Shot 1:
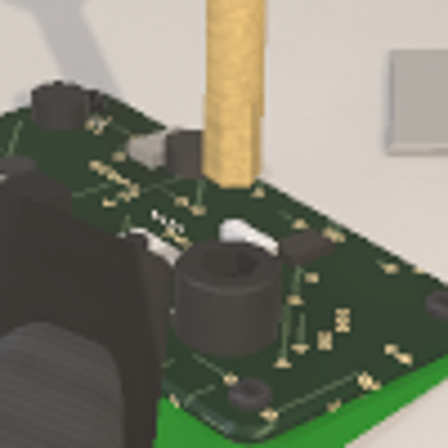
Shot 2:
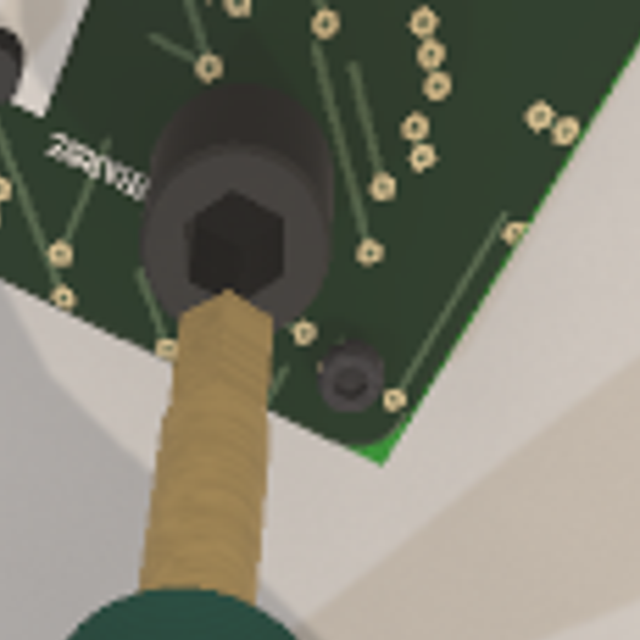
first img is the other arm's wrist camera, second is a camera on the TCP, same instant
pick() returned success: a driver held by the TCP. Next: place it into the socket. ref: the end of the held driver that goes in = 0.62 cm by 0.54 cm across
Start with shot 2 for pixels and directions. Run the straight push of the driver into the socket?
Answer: Not yet. Turn the driver 6° counterclockwise, as seen from its back end. Then slide it straight in.
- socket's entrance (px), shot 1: [228, 263]
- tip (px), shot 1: [232, 176]
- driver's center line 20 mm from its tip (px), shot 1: [236, 3]
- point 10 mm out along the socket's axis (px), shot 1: [232, 182]
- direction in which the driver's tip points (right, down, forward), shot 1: [-0.05, 0.81, 0.59]
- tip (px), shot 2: [226, 339]
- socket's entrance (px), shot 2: [234, 249]
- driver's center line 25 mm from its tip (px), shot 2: [196, 602]
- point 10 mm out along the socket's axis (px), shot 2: [227, 332]
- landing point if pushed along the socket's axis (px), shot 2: [234, 249]
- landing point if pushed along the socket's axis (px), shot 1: [228, 263]
